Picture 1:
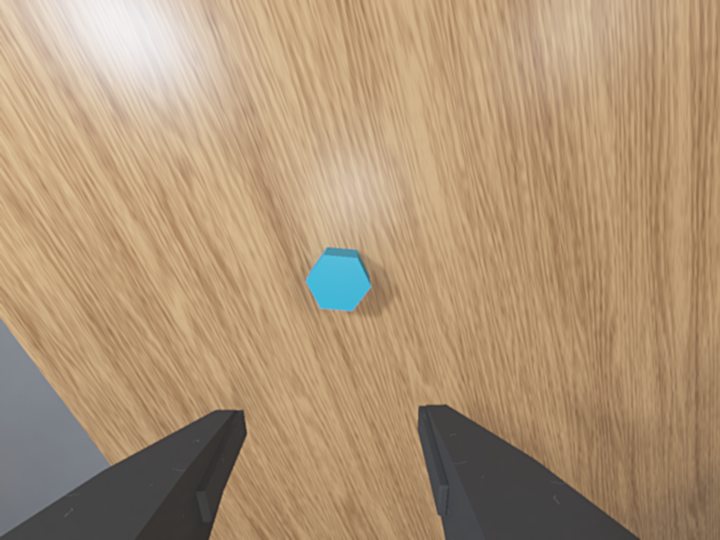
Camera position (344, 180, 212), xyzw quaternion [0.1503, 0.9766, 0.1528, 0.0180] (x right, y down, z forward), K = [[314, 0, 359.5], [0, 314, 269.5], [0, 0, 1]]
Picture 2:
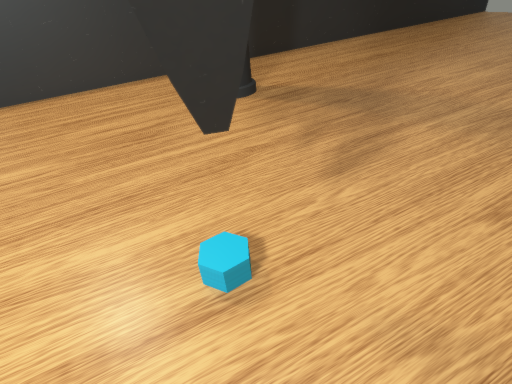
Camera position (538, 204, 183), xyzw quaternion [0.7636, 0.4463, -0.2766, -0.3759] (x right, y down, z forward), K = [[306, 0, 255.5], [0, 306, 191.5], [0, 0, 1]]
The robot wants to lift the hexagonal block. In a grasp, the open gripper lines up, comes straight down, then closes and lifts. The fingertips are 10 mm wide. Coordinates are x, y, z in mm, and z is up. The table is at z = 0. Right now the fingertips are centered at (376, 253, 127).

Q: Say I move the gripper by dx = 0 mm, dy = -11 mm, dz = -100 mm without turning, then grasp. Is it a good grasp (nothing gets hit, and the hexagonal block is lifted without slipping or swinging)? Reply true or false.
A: false

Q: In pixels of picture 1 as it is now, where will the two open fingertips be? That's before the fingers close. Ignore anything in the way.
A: (293, 284) and (384, 282)

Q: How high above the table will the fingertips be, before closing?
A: 27 mm
